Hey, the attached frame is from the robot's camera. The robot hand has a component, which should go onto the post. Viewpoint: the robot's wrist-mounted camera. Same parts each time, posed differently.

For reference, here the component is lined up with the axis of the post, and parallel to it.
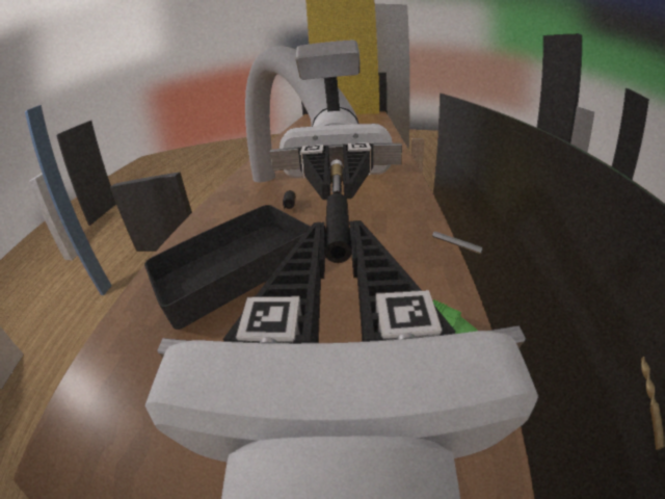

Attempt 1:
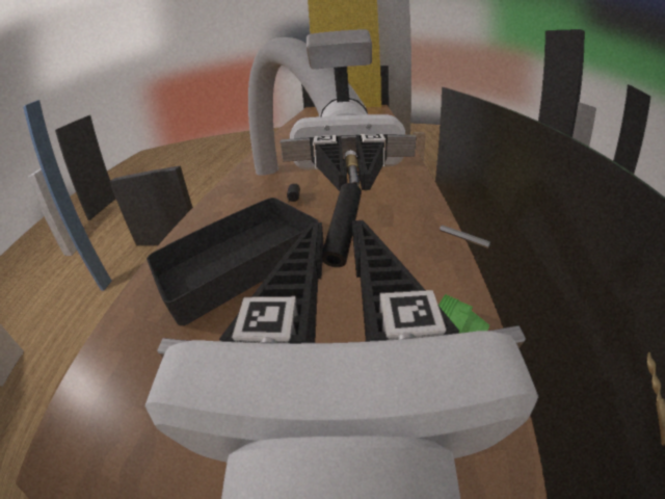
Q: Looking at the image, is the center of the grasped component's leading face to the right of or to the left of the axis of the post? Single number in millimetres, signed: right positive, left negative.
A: -2.7

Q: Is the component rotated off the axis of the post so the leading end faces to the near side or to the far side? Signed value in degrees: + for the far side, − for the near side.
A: -13.1

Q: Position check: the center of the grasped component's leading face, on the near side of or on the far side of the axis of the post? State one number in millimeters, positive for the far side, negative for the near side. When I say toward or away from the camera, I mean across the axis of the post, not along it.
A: -1.1
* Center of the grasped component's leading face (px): [351, 191]
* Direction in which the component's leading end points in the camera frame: [0.21, -0.78, 0.59]
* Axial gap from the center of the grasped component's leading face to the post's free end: 9.0 mm

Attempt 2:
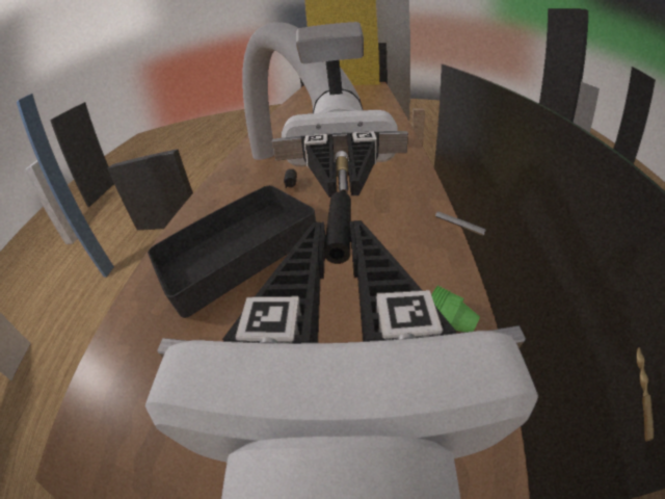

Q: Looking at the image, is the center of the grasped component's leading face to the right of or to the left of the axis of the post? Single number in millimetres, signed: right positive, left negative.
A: -2.0

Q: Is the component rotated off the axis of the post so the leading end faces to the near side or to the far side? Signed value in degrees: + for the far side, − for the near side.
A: 4.3

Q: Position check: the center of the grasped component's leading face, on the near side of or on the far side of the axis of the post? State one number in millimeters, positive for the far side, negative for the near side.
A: 0.1
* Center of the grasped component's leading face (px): [340, 200]
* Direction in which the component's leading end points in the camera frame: [0.06, -0.63, 0.78]
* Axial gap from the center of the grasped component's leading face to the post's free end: 8.6 mm

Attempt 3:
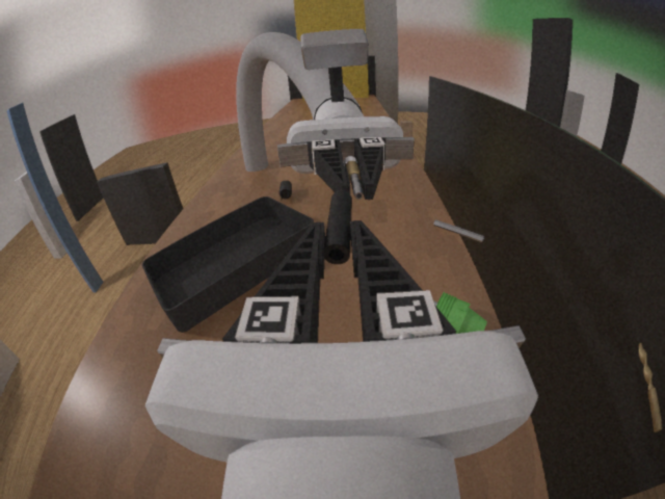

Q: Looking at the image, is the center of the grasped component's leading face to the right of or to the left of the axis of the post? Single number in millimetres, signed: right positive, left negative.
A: -10.1
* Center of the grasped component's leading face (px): [341, 199]
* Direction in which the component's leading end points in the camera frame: [0.07, -0.65, 0.76]
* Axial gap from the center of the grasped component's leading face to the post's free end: 3.5 mm

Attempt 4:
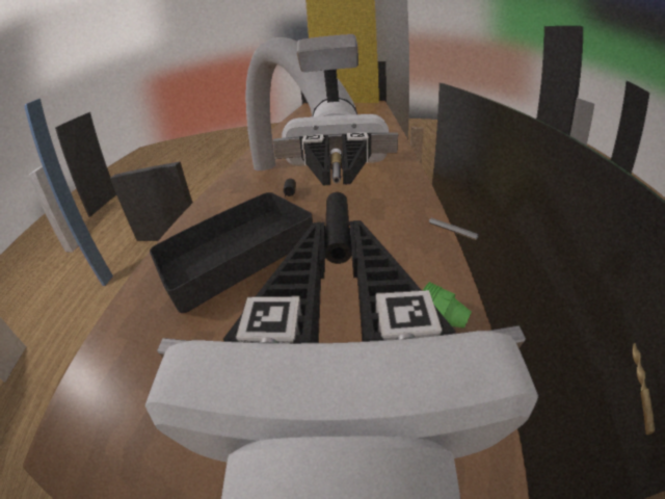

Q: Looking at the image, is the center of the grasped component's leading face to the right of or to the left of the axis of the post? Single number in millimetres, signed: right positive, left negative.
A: 0.0

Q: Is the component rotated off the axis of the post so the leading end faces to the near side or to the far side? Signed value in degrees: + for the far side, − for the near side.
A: 0.5

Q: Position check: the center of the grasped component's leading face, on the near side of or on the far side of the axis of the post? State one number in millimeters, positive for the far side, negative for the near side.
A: 0.1
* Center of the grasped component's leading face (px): [336, 200]
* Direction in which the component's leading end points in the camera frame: [0.00, -0.62, 0.78]
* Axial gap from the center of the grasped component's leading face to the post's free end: 27.9 mm

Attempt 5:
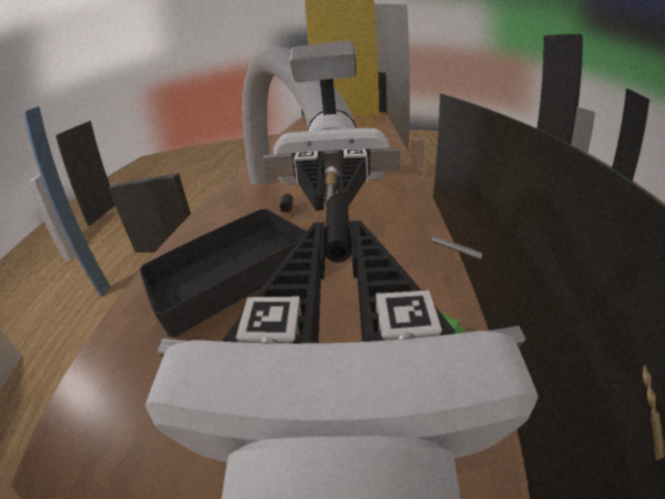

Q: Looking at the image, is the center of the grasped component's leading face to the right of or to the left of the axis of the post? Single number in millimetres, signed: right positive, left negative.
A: 4.1

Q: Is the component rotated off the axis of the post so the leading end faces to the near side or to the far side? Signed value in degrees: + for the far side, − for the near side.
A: 1.1

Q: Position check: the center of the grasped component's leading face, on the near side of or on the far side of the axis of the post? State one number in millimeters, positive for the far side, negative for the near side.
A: -1.3
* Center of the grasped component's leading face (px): [337, 203]
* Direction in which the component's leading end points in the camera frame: [0.01, -0.58, 0.81]
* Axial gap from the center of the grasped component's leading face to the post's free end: 0.3 mm

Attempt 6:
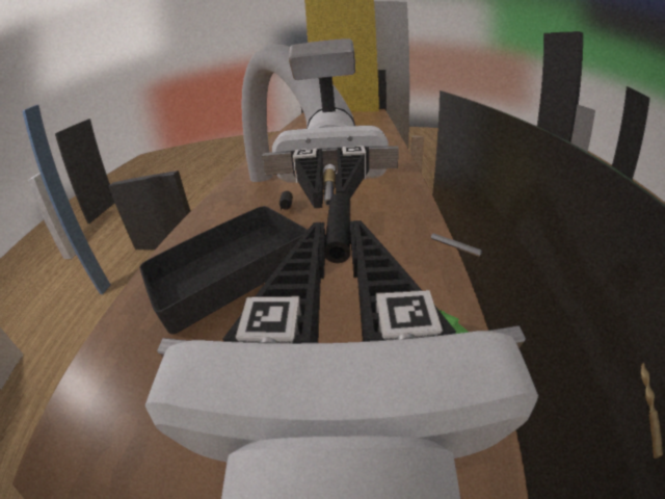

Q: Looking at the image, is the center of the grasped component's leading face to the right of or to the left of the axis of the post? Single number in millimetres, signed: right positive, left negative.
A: 6.6

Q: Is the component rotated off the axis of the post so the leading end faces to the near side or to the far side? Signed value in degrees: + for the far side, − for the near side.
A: 0.2

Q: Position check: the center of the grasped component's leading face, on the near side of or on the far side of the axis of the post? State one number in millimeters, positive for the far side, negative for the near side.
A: -1.3
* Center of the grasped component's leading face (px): [340, 202]
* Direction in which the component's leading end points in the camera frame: [0.05, -0.60, 0.80]
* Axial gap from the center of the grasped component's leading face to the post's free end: 1.9 mm

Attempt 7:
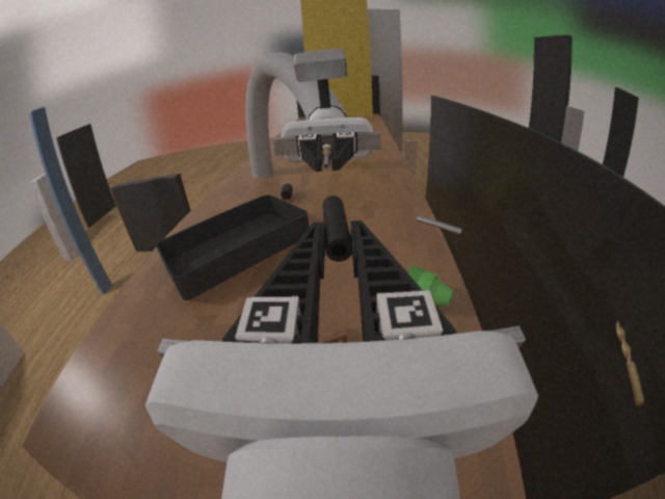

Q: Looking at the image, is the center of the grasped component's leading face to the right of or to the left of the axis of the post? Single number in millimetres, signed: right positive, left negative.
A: 4.3

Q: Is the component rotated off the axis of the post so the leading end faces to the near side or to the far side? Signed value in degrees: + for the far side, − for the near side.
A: 2.4

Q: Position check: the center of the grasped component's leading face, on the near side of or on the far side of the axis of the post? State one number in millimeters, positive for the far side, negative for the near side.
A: -0.5
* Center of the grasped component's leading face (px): [333, 205]
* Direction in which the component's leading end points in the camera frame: [-0.06, -0.55, 0.83]

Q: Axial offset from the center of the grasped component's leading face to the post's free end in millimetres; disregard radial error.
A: Hard to tell from this far: roughly 62 to 86 mm. A closer look would help.
